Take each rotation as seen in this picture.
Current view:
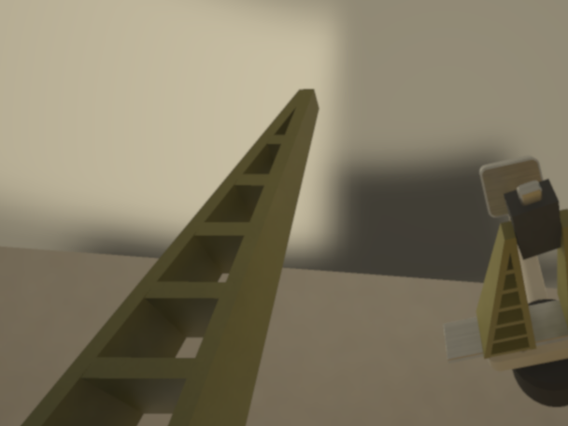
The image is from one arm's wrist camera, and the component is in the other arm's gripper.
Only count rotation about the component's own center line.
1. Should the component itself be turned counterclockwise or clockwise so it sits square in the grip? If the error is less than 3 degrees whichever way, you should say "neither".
Clockwise
